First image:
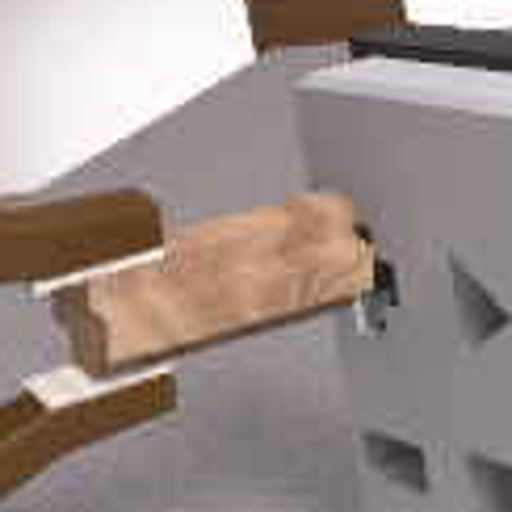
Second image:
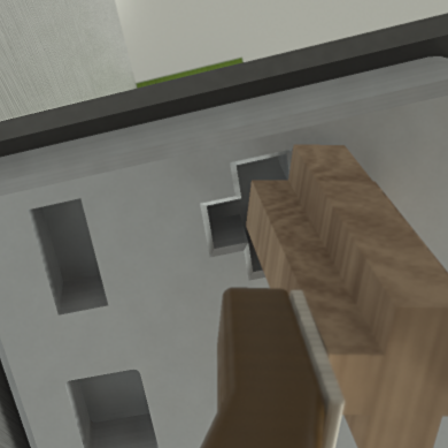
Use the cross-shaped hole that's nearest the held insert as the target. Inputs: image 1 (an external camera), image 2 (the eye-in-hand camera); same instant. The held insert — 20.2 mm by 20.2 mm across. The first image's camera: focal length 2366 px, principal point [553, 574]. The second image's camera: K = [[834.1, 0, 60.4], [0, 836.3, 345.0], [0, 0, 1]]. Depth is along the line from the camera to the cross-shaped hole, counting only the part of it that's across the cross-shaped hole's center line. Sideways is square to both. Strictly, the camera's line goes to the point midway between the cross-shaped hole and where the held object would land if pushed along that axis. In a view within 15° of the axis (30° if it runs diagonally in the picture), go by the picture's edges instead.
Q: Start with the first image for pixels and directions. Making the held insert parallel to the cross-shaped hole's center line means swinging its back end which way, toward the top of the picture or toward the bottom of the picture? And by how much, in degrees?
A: down, 1 degree
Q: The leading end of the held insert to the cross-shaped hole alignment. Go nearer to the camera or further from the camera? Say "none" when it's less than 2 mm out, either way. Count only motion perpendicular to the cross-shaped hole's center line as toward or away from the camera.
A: none
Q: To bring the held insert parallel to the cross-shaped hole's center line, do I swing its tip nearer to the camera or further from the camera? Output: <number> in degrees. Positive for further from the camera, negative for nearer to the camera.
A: -1
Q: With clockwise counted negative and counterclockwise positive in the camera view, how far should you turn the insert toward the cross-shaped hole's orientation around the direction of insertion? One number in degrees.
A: +14°
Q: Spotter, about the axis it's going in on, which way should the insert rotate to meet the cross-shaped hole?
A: Counterclockwise
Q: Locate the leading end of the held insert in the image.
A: [342, 248]
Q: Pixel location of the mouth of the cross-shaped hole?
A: [364, 280]
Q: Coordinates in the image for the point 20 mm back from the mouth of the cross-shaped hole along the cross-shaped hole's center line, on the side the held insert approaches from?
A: [271, 309]
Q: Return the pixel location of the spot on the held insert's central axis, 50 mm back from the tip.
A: [100, 314]
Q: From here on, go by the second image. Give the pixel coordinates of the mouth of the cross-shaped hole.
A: [269, 217]
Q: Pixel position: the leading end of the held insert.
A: [309, 203]
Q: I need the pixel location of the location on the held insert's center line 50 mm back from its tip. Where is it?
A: [403, 367]
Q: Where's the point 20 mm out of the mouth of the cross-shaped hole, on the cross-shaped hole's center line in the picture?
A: [289, 268]
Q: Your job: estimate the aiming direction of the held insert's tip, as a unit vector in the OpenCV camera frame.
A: [0.04, -0.52, 0.85]
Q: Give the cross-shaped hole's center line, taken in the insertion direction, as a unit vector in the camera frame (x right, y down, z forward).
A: [0.07, -0.52, 0.85]
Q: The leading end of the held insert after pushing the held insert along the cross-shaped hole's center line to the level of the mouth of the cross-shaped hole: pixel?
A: [307, 199]
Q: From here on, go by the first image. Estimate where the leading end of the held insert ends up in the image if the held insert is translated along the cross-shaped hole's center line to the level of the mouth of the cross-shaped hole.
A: [352, 245]
